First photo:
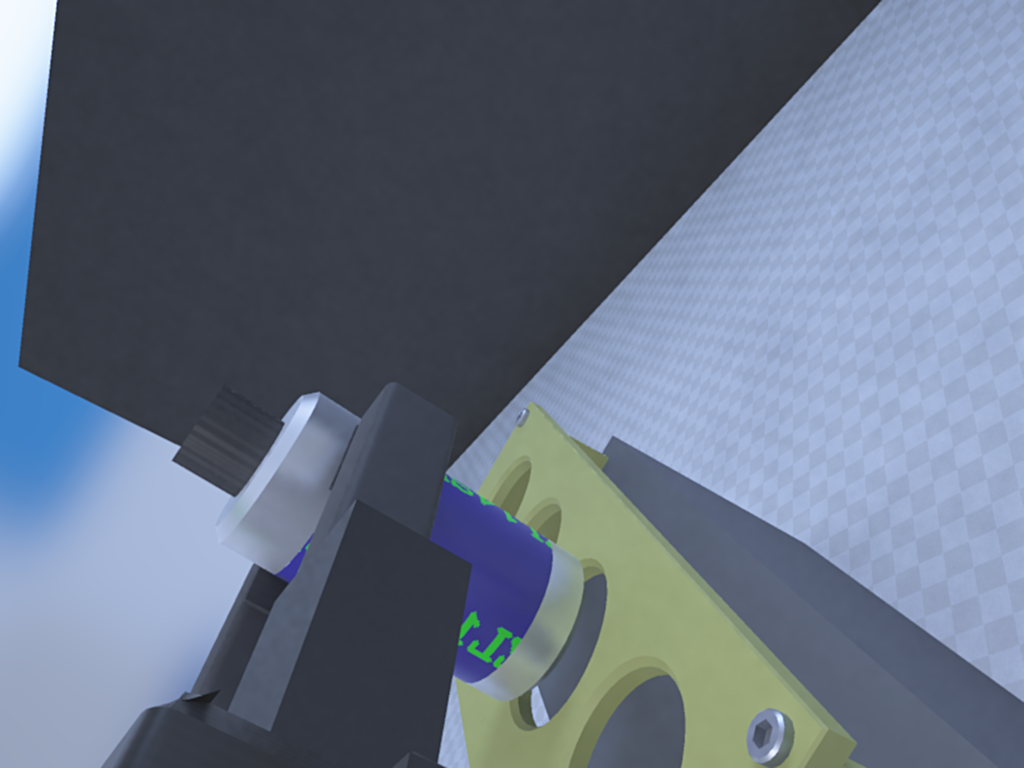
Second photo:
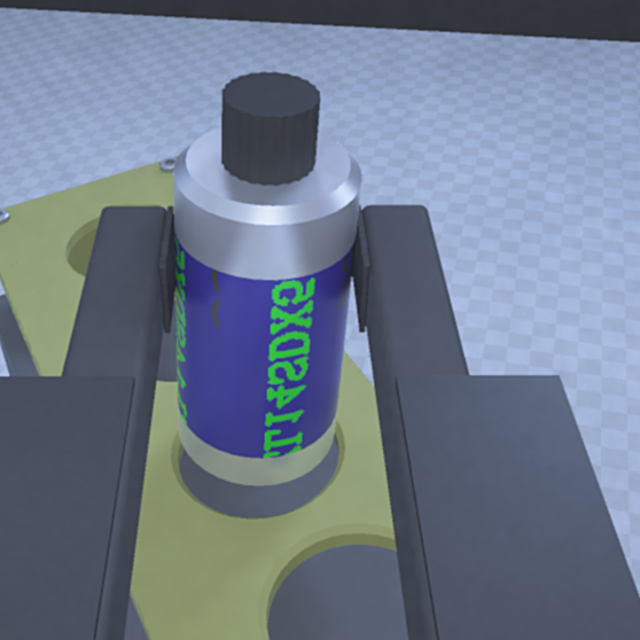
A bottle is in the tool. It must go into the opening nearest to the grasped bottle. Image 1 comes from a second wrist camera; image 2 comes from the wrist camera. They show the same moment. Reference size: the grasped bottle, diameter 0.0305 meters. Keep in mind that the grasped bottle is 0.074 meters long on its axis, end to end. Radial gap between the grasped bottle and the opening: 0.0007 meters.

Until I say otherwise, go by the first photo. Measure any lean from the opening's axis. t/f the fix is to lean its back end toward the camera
false
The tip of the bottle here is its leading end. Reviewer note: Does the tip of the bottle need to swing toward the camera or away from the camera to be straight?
The tip needs to swing 4° toward the camera.
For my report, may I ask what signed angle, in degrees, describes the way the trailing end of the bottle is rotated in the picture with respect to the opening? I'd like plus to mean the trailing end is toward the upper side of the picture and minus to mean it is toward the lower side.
+4°
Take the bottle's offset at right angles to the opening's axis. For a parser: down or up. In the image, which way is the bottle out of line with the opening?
up
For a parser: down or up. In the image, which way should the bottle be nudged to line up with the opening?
down
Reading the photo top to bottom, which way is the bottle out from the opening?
Toward the top
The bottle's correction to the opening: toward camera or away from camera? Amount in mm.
Toward camera, 1 mm.
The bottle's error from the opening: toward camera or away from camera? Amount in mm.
Away from camera, 1 mm.
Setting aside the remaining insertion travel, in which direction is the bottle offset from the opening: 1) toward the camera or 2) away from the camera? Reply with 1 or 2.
2
